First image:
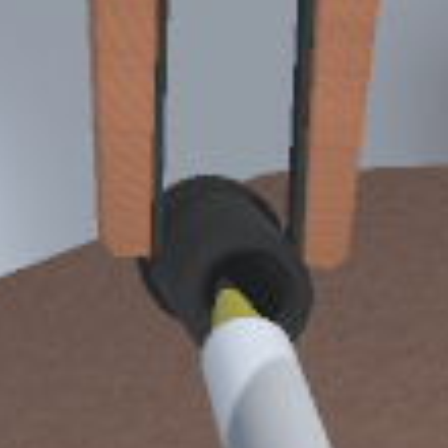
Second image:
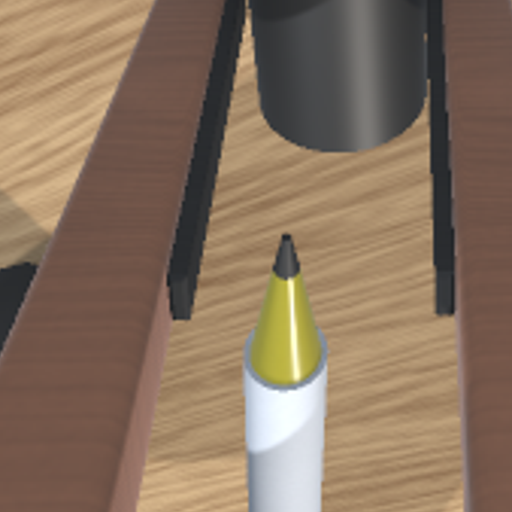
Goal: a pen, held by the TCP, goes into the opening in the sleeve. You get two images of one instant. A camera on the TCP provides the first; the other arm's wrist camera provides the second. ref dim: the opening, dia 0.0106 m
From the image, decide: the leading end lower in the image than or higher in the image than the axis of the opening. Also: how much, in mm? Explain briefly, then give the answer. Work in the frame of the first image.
Leading end at [223, 283], opening at [246, 297]
Gap along the axis ≈ 15.5 mm
Pushed straight in, it lands at [198, 250]
Its miss has a component of 51.4 px toward the top of the picture
Scale that way ≈ 7.99 px/mm
Offset = 51.4 / 7.99 = 6.4 mm
Final answer: 6.4 mm higher
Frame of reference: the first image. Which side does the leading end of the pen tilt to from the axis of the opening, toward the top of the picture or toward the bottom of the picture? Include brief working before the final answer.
Leading end at [223, 283]
30 mm back along its center line: [256, 387]
If it were straight, that would be at [282, 359]
The difference has a component of 25.9 px toward the bottom of the picture
At about 9.42 px/mm, that's 25.9 / 9.42 = 2.7 mm
Its back end leans asin(2.7 / 30) = 5° that way, so its leading end points toward the top of the picture
Final answer: Up
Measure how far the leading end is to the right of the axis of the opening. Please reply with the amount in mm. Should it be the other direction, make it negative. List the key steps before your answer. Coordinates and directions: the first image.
Leading end at [223, 283], opening at [246, 297]
Gap along the axis ≈ 15.5 mm
Pushed straight in, it lands at [198, 250]
Its miss has a component of 44.7 px left
Scale that way ≈ 7.95 px/mm
Offset = 44.7 / 7.95 = 5.6 mm
Final answer: -5.6
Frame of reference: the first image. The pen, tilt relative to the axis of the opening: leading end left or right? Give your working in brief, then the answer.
Leading end at [223, 283]
30 mm back along its center line: [256, 387]
If it were straight, that would be at [282, 359]
The difference has a component of 26.6 px left
At about 9.59 px/mm, that's 26.6 / 9.59 = 2.8 mm
Its back end leans asin(2.8 / 30) = 5° that way, so its leading end points right
Final answer: Right
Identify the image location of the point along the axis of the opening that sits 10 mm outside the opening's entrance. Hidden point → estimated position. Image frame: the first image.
[264, 319]
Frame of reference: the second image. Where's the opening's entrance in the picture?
[343, 92]
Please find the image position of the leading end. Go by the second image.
[286, 236]
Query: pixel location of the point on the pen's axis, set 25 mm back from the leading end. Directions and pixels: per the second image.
[285, 360]
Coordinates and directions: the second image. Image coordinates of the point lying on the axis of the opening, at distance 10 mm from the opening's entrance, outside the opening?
[347, 160]
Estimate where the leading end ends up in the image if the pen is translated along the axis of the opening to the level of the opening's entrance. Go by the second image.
[276, 132]
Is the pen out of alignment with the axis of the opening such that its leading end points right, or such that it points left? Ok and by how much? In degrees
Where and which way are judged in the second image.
4 deg right
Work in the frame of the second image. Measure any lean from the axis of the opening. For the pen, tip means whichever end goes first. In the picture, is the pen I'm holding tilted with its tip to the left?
No
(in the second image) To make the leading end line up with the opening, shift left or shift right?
Right
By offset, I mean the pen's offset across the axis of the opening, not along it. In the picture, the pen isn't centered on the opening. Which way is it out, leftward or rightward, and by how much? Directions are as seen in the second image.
Leftward, 7.0 mm
